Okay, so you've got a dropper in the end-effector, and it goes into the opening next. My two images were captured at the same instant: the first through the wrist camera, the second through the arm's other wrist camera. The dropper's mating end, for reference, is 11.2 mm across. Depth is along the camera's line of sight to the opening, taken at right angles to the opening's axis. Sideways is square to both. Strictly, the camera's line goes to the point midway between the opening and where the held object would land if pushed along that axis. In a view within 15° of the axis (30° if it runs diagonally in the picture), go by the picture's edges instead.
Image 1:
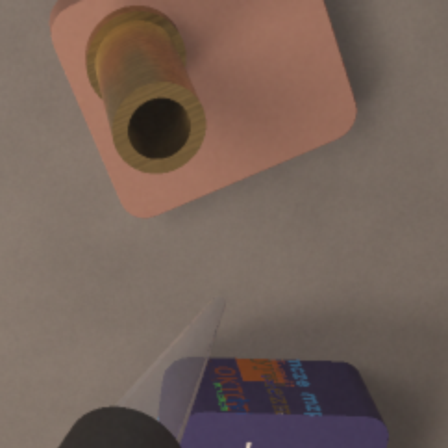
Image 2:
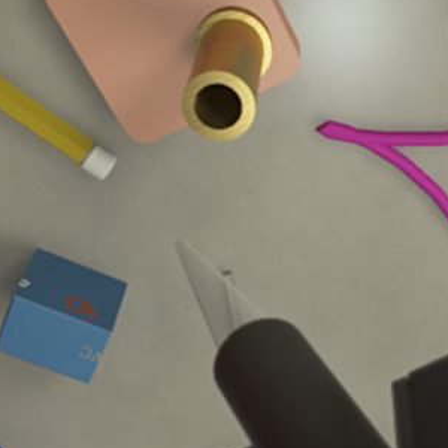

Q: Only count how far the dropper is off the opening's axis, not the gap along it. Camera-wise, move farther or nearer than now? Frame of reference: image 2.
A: Farther
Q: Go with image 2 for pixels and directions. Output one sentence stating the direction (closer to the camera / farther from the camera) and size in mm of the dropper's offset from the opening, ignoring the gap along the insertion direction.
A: The dropper is 1 mm closer to the camera.
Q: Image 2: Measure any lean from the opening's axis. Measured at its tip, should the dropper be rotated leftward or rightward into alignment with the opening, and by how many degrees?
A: Rightward, 22°
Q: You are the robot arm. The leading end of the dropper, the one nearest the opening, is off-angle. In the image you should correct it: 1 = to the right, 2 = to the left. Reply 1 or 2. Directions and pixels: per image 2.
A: 1
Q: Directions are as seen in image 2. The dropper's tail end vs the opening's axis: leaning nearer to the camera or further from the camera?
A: Nearer
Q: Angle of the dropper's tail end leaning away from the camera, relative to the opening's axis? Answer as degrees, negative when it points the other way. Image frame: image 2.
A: -9
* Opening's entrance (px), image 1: [159, 128]
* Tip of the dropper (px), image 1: [218, 303]
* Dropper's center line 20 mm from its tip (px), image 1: [181, 366]
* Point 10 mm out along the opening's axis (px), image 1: [165, 146]
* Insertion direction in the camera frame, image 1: [0.00, -0.54, 0.84]
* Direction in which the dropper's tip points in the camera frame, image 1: [0.40, -0.52, 0.76]
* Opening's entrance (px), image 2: [218, 106]
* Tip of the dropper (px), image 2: [180, 244]
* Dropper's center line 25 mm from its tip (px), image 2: [221, 304]
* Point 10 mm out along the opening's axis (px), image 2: [214, 121]
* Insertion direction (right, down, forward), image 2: [0.00, -0.54, 0.84]
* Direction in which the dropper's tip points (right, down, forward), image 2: [-0.40, -0.48, 0.78]
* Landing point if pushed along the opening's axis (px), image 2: [216, 103]
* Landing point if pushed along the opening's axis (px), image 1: [160, 133]
